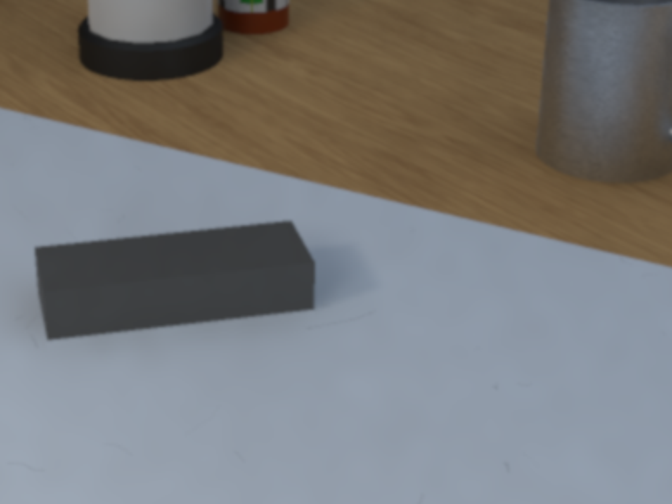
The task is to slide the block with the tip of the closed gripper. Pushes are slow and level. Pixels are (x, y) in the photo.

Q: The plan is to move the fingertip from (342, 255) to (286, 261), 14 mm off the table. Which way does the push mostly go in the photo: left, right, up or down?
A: left

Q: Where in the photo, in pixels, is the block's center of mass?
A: (173, 278)

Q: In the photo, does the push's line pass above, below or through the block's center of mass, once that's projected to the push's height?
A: Through it

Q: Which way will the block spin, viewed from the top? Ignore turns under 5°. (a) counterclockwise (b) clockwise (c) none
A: c
